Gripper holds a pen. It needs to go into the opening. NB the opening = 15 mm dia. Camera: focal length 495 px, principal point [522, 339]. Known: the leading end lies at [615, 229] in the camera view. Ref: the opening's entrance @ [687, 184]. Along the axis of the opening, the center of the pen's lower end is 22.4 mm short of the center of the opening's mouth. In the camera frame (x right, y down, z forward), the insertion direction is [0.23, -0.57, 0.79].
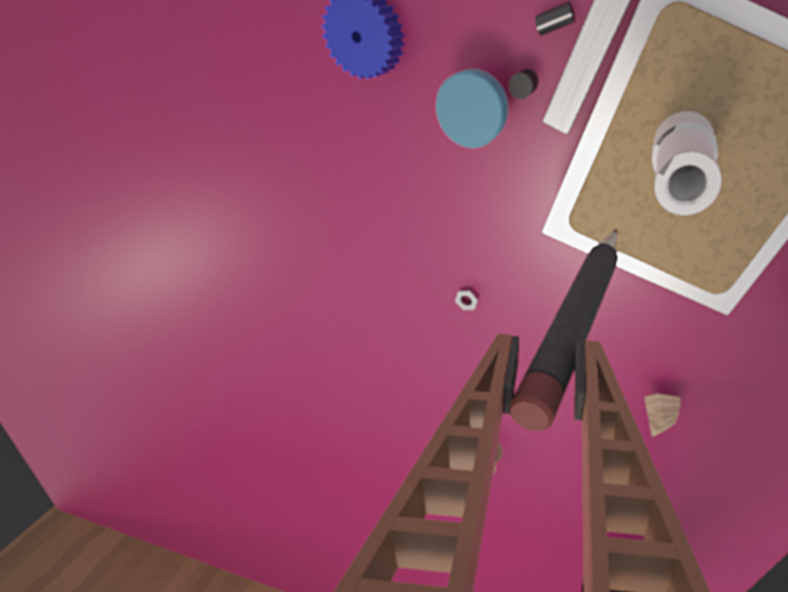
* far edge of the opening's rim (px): [685, 203]
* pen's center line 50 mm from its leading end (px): [585, 296]
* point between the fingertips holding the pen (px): [547, 351]
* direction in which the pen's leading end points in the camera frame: [0.33, -0.58, 0.75]
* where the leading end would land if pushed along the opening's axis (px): [620, 208]
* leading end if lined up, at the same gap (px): [689, 204]
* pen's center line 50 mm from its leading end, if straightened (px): [602, 294]
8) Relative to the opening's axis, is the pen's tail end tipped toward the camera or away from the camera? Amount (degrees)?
away, 1 degree
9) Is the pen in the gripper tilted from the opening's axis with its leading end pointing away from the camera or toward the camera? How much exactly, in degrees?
toward, 1 degree
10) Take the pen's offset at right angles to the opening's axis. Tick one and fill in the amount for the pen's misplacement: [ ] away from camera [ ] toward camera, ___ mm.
Away from camera, 9.8 mm
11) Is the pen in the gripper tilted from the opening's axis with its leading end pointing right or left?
right
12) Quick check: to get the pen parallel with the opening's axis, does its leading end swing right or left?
left
